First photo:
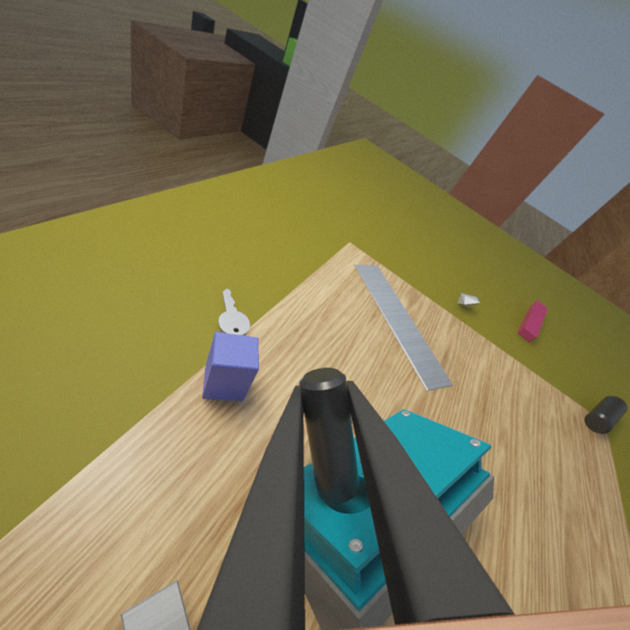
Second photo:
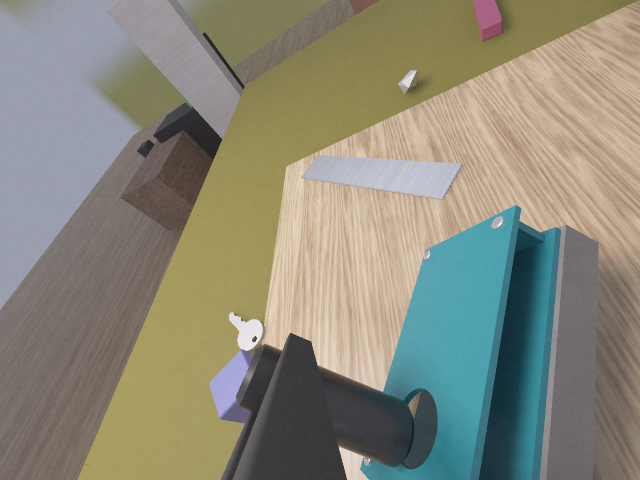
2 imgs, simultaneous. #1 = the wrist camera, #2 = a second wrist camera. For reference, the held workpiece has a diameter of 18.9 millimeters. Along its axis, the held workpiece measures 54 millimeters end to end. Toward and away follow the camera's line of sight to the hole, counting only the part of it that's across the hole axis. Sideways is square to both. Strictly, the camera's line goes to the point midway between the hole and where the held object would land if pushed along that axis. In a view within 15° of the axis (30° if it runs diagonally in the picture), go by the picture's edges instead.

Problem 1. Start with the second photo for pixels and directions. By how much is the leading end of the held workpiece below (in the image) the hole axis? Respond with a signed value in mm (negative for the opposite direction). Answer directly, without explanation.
3.7
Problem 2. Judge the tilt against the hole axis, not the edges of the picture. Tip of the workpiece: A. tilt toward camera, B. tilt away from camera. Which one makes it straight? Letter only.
B
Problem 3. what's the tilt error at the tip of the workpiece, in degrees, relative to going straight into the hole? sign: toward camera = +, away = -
+2°
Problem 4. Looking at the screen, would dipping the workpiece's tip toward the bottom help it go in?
Yes
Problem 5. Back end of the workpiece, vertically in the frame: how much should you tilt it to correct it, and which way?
3°, up
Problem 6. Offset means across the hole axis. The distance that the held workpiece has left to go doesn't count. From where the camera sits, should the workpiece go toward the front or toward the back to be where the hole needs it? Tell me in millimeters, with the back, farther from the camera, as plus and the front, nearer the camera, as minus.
-2.4 mm
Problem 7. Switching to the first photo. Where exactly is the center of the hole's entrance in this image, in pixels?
(348, 492)
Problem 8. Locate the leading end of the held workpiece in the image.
(338, 490)
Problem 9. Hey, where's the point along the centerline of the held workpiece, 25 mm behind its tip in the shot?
(331, 438)
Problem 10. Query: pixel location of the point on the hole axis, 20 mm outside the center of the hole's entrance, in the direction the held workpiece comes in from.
(346, 451)
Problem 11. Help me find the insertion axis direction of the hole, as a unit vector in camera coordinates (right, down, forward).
[0.08, 0.97, 0.21]
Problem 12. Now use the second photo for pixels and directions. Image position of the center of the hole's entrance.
(414, 425)
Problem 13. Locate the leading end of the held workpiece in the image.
(401, 434)
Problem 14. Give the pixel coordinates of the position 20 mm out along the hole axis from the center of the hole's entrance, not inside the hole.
(359, 399)
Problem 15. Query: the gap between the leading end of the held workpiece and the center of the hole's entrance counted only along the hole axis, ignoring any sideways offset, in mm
2.1
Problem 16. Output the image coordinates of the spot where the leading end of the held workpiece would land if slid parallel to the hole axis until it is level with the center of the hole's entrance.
(407, 436)
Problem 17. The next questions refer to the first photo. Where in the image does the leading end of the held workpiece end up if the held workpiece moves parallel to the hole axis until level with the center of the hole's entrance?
(338, 494)
